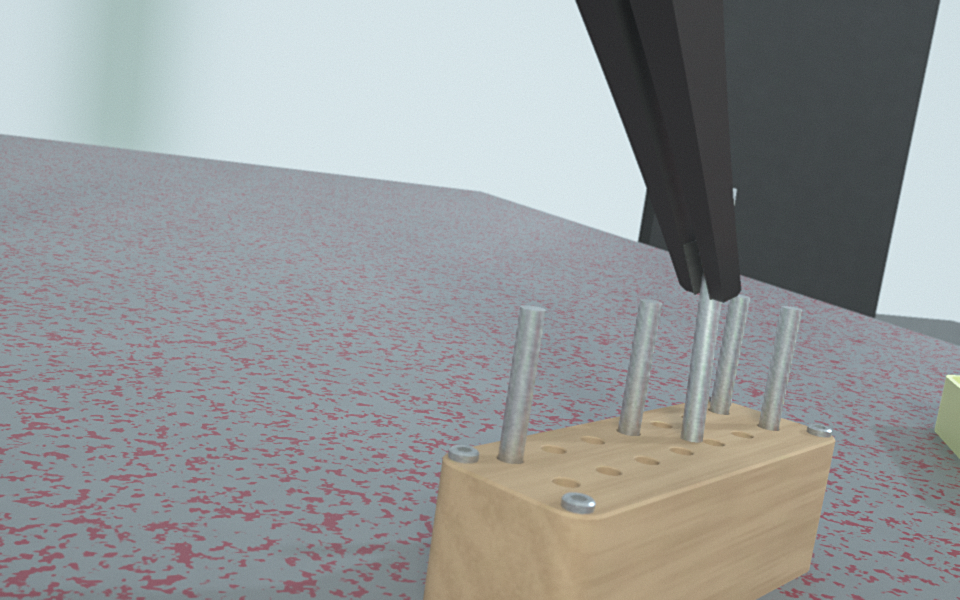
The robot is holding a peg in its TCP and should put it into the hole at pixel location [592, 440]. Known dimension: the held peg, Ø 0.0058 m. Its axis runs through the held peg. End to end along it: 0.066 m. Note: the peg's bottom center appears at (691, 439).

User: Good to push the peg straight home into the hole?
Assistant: No. Tilt the peg's top 2° to the right and 4° nearer to the camera, pivoting on its bottom. Move the peg 25 mm to the left and 17 mm nearer to the camera. Then guide it straight in.
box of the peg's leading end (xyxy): [680, 436, 702, 442]
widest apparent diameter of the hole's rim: 24 px
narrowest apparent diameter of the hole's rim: 7 px
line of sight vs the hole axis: 74°
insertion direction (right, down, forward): [-0.14, 0.98, 0.16]
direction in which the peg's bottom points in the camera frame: [-0.11, 0.99, 0.09]
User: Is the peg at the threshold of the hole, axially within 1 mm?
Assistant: yes
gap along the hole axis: 0 mm
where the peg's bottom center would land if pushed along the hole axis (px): (691, 440)
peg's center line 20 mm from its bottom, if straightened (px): (704, 366)
